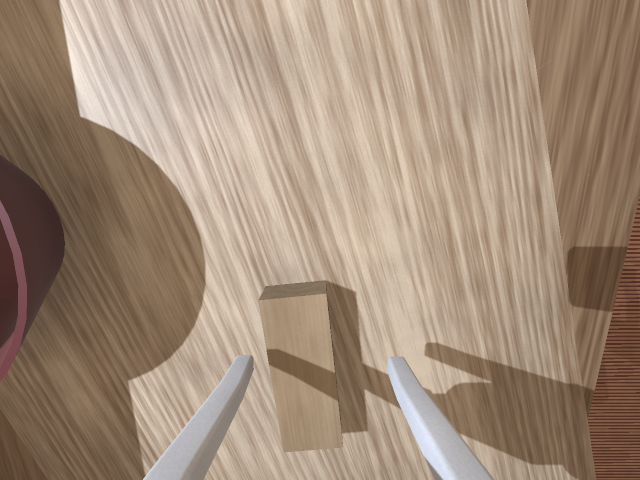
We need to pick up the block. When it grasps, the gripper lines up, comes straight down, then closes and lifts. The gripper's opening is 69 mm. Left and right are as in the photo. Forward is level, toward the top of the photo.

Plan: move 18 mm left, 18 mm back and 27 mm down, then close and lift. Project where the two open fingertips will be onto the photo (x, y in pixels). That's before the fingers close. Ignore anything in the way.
[236, 360] and [347, 361]

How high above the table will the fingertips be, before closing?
7 mm

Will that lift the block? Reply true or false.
true

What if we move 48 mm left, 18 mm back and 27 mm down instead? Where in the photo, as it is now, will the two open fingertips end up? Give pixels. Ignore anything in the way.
[189, 360] and [299, 361]

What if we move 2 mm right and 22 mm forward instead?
[255, 324] and [393, 325]

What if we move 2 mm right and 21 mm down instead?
[264, 340] and [381, 341]

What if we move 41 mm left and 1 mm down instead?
[174, 361] and [307, 363]

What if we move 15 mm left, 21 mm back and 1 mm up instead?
[226, 400] and [357, 401]
